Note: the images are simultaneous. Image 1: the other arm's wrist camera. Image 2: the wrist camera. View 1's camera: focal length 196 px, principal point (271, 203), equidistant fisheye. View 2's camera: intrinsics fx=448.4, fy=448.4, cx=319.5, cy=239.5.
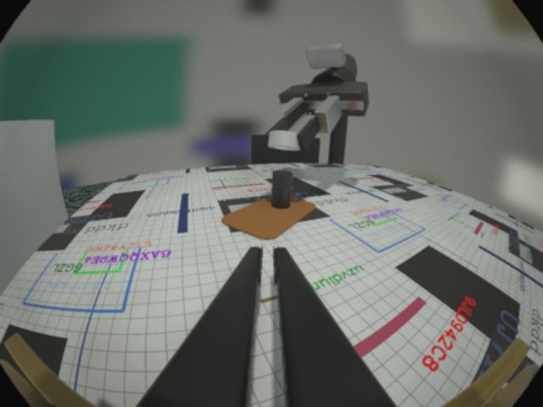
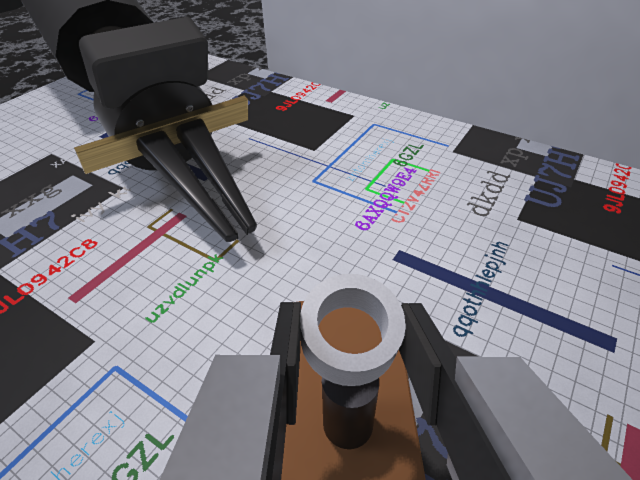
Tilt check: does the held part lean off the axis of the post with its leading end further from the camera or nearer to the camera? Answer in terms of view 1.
Nearer
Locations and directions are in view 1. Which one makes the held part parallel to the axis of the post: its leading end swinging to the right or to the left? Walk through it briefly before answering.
Leading end at (283, 147)
10 mm back along its center line: (284, 138)
If it were straight, that would be at (284, 138)
The difference has a component of 0.6 px to the right
At about 0.96 px/mm, that's 0.6 / 0.96 = 0.6 mm
Its rear end leans asin(0.6 / 10) = 3° that way, so its leading end points to the left
Answer: Right
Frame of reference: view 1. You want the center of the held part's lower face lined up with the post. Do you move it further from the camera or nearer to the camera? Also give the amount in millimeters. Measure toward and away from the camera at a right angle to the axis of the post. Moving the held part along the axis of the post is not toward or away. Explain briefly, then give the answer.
View 1: leading end at (283, 147), post at (282, 172)
View 2: leading end at (349, 337), post at (350, 379)
Let g be the gap along the axis, d the offset away from view 1's camera, and s the offset to the right in view 1
s ≈ 0.4 mm
In view 1 it looks 25.8 mm out along the axis: 0.98 g + 0.19 d = 25.8
In view 2 it looks 13.9 mm out along the axis: 0.48 g - 0.7 d - 0.53 s = 13.9
Solving: g = 26.7 mm, d = -1.9 mm
Answer: Further, 1.9 mm
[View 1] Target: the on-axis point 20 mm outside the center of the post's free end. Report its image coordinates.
(283, 153)
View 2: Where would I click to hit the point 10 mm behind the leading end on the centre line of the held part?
(351, 325)
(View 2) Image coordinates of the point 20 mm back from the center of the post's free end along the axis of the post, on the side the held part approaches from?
(352, 351)
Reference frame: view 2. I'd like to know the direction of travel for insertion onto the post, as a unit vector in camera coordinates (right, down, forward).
[0.02, 0.72, 0.69]
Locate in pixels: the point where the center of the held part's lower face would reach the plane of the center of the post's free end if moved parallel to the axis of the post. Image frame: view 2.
(347, 376)
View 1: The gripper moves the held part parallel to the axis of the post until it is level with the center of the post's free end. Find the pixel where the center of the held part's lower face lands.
(282, 172)
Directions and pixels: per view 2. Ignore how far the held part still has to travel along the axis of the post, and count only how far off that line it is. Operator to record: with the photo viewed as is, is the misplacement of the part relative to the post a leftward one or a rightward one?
Leftward
